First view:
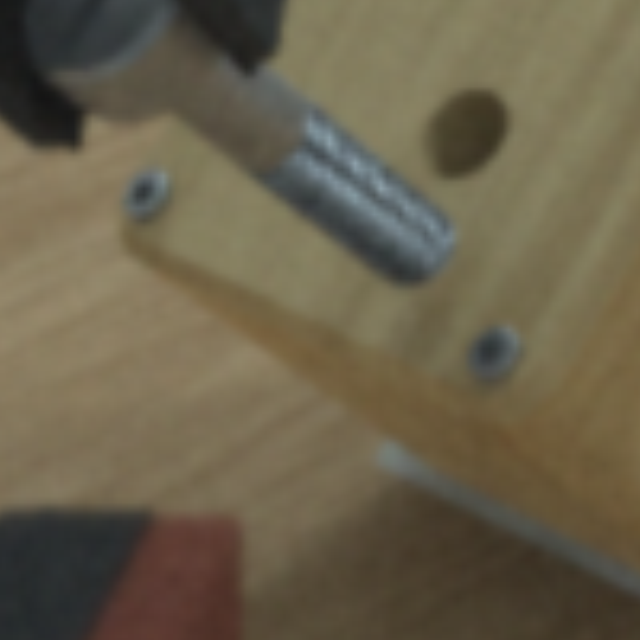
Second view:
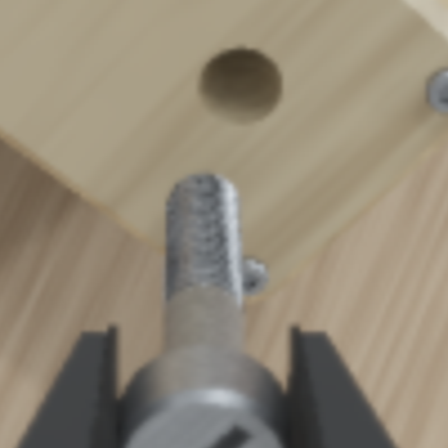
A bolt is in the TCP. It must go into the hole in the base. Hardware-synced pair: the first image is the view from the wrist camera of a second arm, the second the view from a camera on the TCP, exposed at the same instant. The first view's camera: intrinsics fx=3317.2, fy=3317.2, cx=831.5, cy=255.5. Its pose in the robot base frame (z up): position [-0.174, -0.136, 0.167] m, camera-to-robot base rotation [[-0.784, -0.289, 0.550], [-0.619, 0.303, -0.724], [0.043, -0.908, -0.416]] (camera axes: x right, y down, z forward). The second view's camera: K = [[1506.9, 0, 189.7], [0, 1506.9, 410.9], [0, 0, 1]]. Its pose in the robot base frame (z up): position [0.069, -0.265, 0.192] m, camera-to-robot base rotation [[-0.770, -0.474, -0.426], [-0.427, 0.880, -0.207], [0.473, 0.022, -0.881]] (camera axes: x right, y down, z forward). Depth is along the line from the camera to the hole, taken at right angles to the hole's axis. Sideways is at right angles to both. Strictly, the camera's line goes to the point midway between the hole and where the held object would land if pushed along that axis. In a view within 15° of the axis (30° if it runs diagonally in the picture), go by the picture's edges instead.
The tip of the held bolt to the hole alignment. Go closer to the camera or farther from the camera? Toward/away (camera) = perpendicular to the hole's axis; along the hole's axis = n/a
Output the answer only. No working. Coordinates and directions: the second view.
Closer
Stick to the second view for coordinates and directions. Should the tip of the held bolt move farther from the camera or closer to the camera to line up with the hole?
Closer
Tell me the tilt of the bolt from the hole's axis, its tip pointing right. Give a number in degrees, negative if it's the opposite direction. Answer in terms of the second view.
0
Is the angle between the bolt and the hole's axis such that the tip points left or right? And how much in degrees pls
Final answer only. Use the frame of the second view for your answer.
0°
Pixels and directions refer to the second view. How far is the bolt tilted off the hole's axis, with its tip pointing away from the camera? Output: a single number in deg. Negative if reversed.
1
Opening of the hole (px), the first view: (465, 133)
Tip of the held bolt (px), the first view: (418, 250)
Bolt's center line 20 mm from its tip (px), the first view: (283, 141)
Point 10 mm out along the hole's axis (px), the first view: (403, 80)
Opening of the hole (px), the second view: (240, 87)
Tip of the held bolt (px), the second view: (203, 203)
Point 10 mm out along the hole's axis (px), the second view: (242, 133)
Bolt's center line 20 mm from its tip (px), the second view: (203, 307)
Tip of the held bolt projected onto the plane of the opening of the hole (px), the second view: (202, 188)
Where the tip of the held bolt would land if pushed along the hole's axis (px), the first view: (437, 265)
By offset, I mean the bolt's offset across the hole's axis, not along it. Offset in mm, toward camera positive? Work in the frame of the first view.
8 mm
